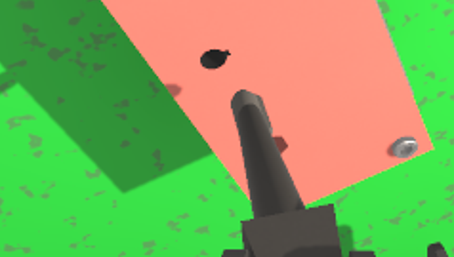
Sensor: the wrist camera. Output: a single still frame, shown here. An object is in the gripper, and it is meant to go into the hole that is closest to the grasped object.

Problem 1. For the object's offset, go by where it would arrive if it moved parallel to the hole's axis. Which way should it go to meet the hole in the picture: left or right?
Left
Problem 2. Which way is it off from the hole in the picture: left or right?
Right
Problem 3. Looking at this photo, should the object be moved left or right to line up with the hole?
It should be moved left.
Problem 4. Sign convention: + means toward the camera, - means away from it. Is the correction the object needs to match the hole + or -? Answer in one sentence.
The correction is -.
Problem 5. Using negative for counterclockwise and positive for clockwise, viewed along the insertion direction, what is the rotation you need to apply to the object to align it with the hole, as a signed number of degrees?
-21°
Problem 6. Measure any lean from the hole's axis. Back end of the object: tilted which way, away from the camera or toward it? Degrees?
Toward the camera, 9°
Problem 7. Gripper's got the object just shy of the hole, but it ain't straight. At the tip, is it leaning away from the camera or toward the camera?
Away
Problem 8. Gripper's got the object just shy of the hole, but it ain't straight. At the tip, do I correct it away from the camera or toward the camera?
Toward
